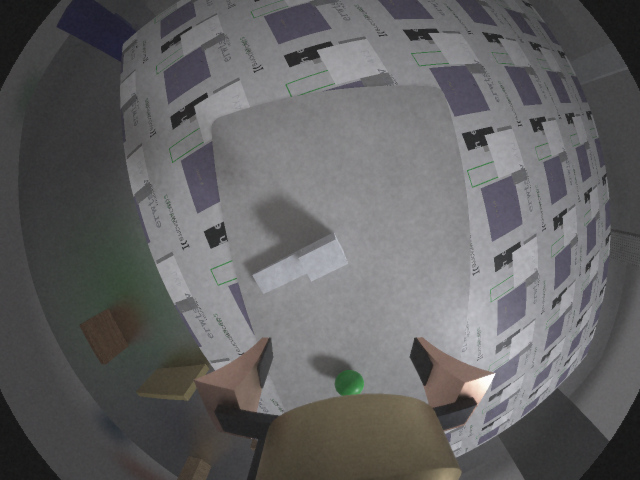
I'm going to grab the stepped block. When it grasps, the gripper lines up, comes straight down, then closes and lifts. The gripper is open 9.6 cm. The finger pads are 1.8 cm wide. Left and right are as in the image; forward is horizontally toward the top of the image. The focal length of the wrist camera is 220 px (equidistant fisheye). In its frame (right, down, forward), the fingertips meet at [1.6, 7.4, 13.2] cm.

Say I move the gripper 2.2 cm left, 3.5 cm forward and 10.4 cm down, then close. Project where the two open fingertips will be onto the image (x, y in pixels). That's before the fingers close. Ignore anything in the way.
[272, 259] and [362, 262]

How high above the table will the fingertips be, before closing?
2.4 cm

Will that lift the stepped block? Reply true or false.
true

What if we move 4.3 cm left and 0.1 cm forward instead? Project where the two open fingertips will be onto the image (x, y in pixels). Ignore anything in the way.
[216, 339] and [352, 350]

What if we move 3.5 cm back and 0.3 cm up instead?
[276, 385] and [403, 384]
